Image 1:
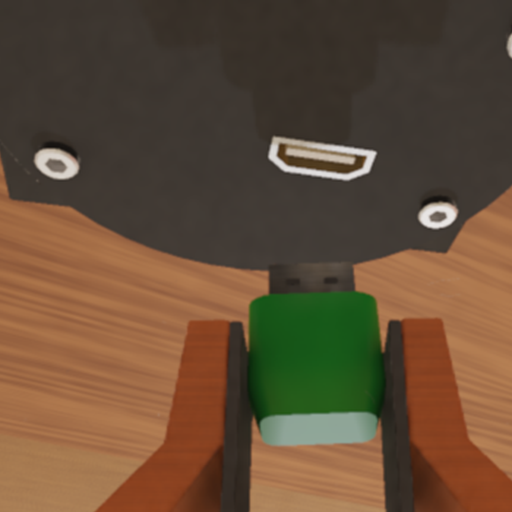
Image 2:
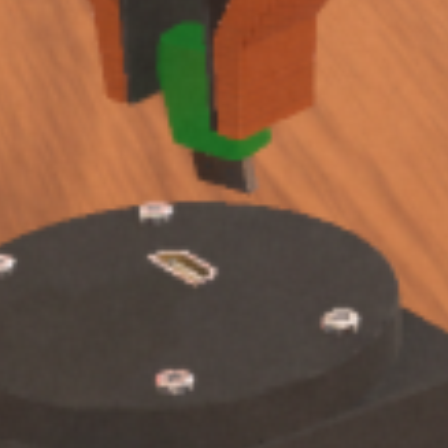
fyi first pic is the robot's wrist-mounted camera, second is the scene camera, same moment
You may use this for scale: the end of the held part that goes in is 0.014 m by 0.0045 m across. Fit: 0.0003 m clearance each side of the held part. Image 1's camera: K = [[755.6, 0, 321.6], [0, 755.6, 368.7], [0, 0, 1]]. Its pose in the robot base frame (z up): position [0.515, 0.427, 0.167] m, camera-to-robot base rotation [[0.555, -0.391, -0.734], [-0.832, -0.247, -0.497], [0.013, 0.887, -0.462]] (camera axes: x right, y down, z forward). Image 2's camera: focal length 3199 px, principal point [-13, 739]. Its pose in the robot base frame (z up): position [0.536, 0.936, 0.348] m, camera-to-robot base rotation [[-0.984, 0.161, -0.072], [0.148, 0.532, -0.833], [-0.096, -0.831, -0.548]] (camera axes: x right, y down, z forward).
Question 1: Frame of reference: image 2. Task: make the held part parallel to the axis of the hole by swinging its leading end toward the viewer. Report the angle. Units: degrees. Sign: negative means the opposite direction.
5

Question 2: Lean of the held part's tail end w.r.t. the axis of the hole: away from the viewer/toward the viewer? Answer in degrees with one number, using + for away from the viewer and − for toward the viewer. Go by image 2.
-5

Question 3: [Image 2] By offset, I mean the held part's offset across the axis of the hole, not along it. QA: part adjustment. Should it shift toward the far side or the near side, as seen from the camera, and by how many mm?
Near side, 7 mm

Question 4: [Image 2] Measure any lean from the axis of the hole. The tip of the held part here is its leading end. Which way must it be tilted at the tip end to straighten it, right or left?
left

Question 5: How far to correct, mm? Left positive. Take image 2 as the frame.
10 mm

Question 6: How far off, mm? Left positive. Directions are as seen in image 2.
-10 mm

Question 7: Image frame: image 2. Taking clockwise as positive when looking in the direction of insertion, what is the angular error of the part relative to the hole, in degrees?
-12°
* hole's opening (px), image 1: [320, 160]
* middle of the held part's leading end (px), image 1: [311, 271]
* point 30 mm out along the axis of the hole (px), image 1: [323, 317]
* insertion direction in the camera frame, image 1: [-0.01, -0.89, 0.46]
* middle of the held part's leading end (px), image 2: [230, 182]
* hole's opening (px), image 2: [185, 265]
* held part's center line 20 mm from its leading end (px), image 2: [211, 90]
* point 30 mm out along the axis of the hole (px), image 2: [175, 121]
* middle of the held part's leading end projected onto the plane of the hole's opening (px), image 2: [234, 246]
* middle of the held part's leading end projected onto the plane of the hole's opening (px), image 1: [310, 207]

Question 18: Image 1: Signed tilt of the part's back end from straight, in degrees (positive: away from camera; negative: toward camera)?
-8°

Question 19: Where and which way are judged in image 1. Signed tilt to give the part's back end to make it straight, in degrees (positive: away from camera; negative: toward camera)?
+8°

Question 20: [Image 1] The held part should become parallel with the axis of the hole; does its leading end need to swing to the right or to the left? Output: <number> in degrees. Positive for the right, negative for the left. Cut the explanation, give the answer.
2

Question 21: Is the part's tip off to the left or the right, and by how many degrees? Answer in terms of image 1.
The left, 2°
